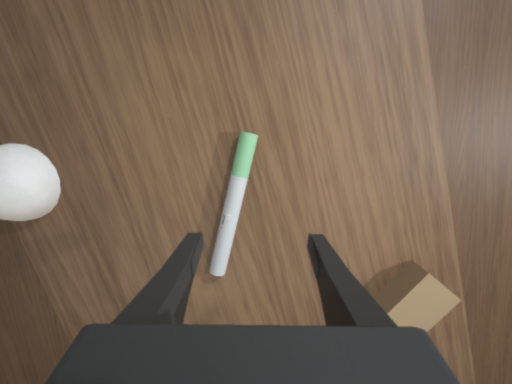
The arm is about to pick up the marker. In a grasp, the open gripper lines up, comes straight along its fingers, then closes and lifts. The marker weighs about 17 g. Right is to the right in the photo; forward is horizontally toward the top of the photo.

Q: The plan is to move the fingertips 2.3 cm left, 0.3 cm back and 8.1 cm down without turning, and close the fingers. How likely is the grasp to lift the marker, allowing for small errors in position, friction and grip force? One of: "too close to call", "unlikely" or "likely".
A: unlikely
